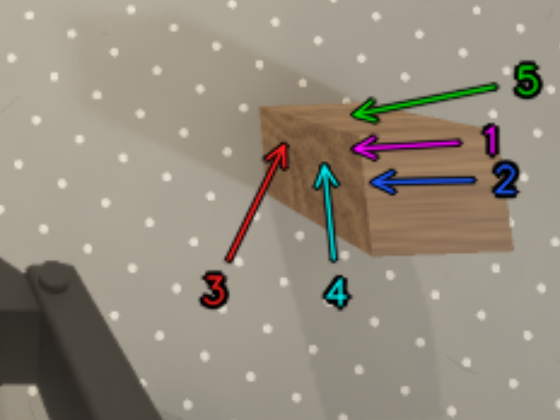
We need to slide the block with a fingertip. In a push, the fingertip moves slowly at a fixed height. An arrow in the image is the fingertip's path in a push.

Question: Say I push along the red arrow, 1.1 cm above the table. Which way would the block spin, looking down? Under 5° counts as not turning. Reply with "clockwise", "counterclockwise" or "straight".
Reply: clockwise
